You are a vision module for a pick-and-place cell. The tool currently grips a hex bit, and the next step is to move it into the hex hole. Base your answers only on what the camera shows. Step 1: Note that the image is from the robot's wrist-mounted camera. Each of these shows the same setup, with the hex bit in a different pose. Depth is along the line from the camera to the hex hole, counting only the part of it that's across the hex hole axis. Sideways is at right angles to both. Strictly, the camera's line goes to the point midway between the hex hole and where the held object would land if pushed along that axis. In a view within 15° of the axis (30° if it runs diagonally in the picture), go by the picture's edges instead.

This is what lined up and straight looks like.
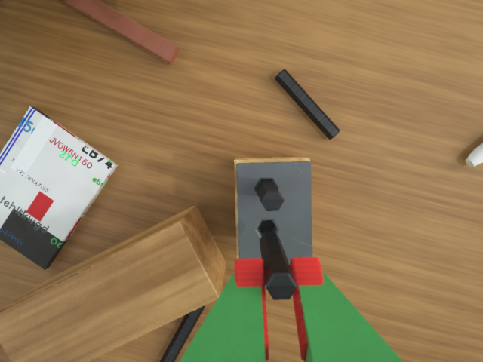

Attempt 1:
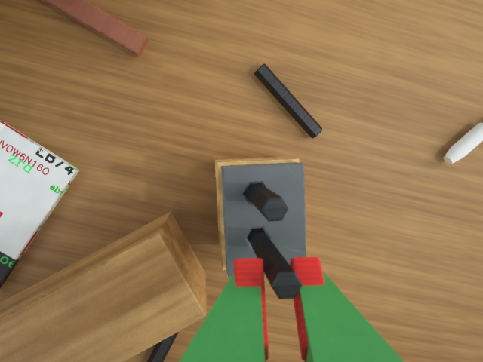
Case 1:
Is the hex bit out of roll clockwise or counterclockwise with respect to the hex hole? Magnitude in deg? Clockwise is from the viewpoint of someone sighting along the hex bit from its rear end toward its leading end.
clockwise, 0.9°

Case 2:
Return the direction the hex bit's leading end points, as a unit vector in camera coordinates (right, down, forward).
[-0.09, -0.07, 0.99]

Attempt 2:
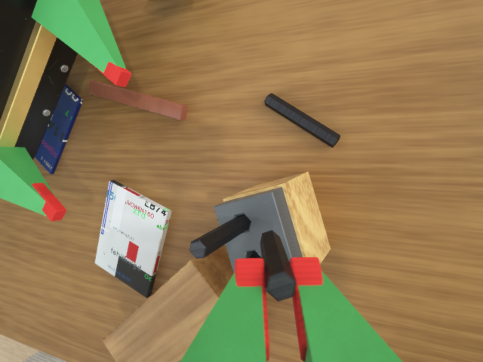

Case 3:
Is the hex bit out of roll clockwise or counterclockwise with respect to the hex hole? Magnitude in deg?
counterclockwise, 1.3°

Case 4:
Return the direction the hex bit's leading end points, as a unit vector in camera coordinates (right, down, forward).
[0.02, -0.08, 1.00]

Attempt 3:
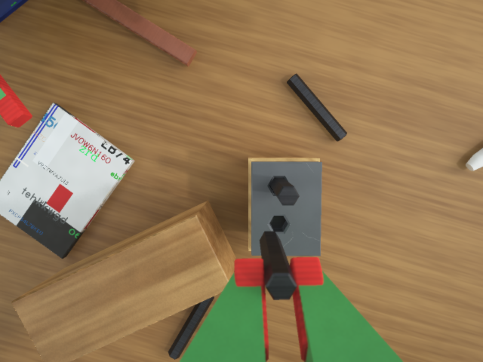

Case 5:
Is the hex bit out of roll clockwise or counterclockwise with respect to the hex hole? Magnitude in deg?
counterclockwise, 1.4°

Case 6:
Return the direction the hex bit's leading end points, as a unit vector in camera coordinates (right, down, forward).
[0.02, -0.08, 1.00]

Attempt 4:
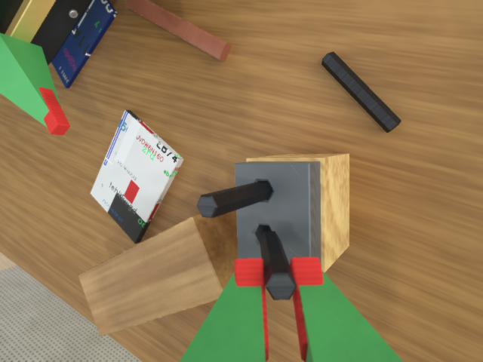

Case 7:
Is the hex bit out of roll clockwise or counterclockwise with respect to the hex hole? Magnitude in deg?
0.0°

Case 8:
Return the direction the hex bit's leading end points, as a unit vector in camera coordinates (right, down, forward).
[0.02, -0.08, 1.00]

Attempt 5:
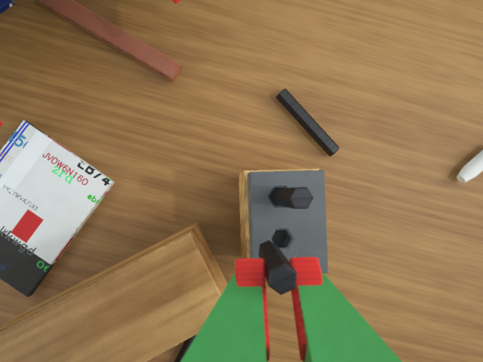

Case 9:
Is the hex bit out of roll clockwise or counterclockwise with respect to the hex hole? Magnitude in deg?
counterclockwise, 22.3°

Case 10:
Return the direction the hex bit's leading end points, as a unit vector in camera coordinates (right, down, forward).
[0.00, 0.04, 1.00]

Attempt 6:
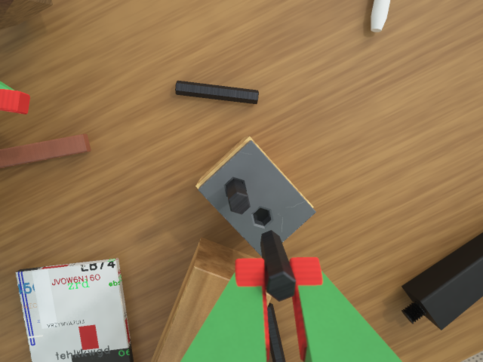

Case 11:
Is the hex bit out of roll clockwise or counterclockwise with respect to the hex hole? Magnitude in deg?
clockwise, 20.0°

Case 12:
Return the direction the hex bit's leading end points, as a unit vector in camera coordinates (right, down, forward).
[0.02, -0.08, 1.00]

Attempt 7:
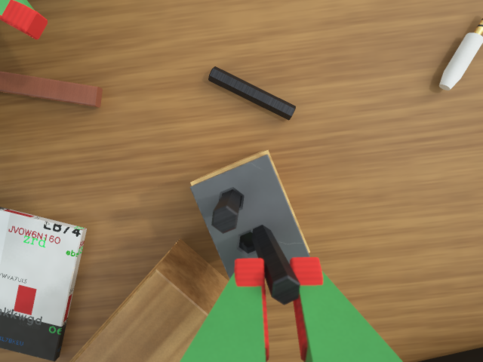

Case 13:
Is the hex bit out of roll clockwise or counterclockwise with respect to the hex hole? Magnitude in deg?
counterclockwise, 2.2°

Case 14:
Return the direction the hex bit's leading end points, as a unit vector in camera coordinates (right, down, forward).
[-0.08, -0.15, 0.99]
